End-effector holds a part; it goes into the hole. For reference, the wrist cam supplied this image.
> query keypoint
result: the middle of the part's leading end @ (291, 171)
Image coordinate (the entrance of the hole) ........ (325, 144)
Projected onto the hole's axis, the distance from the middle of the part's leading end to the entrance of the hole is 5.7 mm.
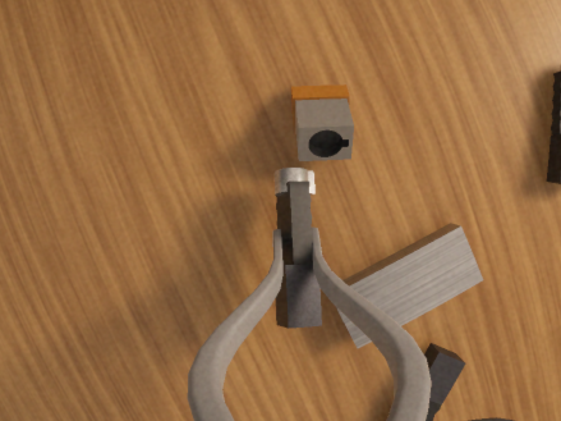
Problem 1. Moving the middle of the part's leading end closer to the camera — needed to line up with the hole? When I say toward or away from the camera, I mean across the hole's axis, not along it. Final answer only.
yes
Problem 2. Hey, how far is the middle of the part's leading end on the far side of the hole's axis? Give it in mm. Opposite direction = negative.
6
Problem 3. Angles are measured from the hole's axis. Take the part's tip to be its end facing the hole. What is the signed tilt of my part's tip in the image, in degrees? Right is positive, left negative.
4°
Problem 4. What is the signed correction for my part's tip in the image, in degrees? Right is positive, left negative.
-4°
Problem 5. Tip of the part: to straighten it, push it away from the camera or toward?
Away
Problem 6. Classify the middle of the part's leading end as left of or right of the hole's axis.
left
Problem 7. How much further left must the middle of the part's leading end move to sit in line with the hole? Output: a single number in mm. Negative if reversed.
-14
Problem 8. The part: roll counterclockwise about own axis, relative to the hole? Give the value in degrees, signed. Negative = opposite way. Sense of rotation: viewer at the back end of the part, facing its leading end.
-17
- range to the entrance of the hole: 17.5 cm
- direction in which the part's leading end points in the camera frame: [-0.05, -0.99, 0.10]
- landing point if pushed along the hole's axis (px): (290, 161)
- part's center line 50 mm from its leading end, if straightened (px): (300, 283)
